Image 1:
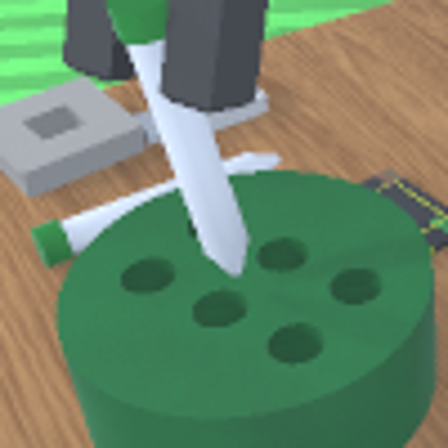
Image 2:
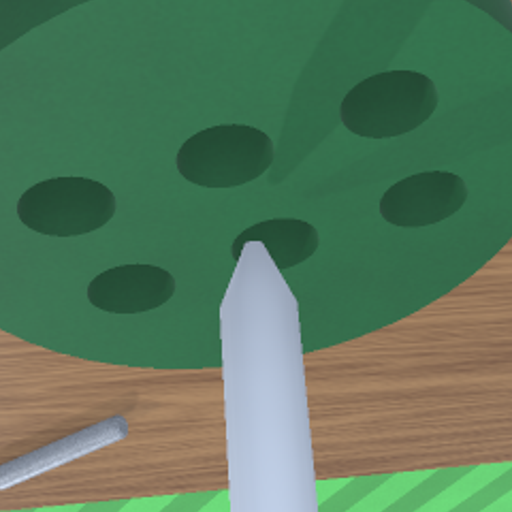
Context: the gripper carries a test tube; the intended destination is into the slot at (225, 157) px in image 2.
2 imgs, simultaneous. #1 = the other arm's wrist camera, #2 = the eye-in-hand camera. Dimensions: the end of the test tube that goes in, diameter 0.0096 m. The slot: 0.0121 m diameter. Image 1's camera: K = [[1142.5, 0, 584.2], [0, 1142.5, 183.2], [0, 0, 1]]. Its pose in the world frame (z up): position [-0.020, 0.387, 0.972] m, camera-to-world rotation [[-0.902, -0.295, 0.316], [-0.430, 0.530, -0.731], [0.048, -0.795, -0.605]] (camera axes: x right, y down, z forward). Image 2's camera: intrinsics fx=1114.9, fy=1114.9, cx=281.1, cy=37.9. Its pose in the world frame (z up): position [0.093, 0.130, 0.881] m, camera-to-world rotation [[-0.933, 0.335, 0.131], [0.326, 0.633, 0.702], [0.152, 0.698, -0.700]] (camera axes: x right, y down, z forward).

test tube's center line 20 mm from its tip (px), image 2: (265, 397)
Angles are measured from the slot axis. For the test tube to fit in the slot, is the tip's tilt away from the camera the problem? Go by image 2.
No
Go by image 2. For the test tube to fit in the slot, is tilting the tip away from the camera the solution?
Yes
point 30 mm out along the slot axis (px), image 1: (267, 149)
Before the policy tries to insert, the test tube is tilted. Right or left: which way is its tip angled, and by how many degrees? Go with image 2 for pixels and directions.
Right, 4 degrees
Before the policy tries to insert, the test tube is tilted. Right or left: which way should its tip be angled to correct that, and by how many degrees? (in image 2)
Left, 4 degrees
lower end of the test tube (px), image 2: (253, 245)
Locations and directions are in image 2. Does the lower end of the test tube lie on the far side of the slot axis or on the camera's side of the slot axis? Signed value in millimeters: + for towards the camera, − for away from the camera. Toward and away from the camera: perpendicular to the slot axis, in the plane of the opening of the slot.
-13
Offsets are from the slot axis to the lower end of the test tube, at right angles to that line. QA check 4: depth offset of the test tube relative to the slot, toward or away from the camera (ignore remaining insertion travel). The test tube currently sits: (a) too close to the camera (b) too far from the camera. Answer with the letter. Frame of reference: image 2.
b
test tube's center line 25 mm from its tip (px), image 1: (205, 184)
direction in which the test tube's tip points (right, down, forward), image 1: [0.07, 0.78, 0.62]
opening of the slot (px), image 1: (283, 254)
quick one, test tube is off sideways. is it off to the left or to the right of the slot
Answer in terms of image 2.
to the right
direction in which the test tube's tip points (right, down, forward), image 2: [-0.08, -0.77, 0.63]
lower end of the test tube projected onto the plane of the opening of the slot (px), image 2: (249, 218)
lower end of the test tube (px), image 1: (236, 272)
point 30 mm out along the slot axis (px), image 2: (259, 381)
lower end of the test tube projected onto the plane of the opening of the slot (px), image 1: (238, 286)
